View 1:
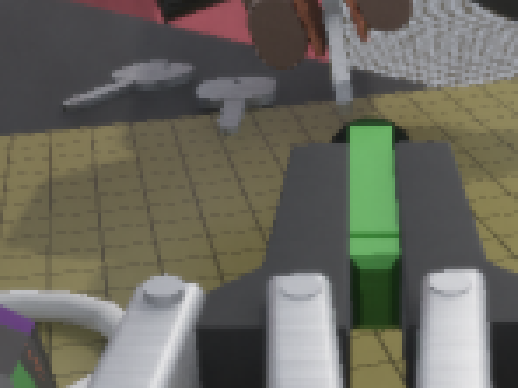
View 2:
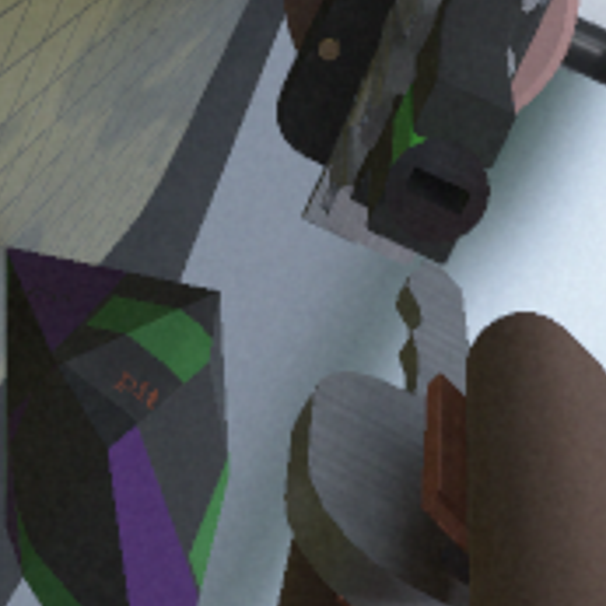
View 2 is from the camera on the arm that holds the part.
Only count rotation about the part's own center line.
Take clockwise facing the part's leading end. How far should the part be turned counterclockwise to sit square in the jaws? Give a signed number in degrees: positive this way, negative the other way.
+14
